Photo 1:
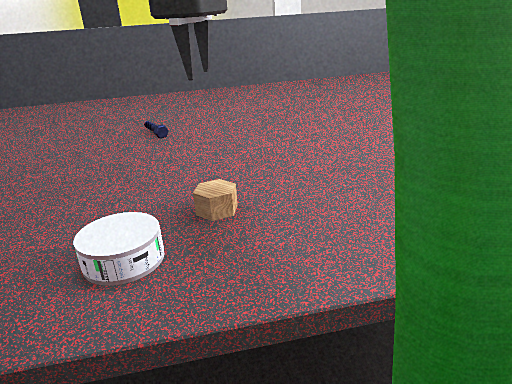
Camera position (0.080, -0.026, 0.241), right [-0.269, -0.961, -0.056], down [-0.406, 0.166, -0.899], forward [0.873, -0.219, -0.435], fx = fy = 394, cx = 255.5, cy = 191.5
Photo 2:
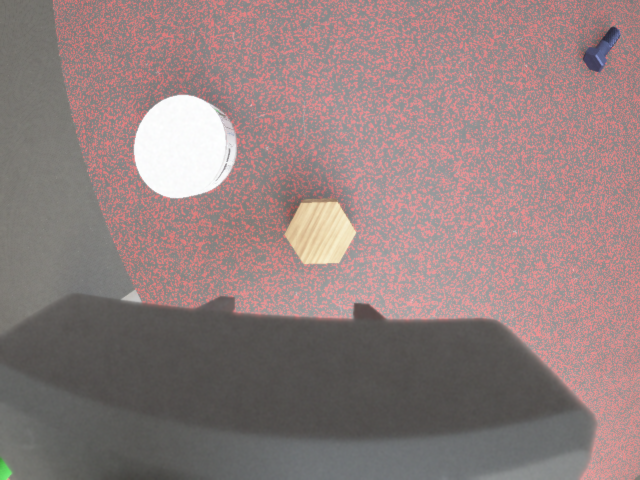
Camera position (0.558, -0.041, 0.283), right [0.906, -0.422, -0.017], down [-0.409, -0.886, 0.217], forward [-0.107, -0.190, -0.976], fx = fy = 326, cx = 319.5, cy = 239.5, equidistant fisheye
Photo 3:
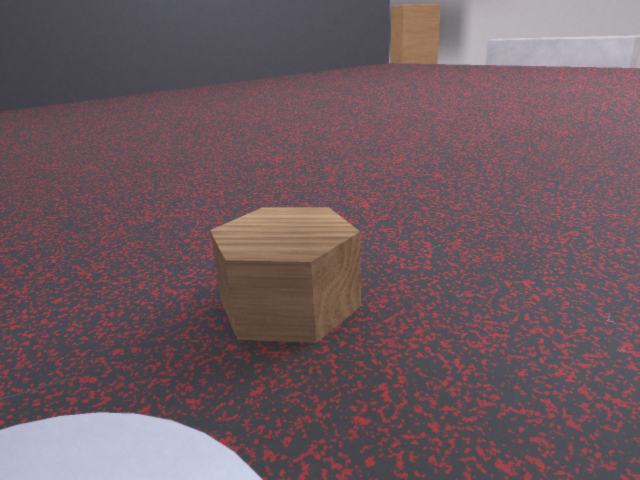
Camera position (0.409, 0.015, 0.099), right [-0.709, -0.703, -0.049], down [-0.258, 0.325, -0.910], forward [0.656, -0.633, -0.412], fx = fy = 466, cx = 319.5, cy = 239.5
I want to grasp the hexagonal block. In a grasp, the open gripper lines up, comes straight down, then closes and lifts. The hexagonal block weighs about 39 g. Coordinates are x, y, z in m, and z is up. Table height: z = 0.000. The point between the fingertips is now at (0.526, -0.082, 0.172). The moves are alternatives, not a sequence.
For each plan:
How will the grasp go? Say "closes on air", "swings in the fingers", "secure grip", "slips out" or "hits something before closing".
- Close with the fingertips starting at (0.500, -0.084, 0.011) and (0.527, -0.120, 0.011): slips out
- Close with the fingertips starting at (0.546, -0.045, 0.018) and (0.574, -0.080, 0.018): closes on air
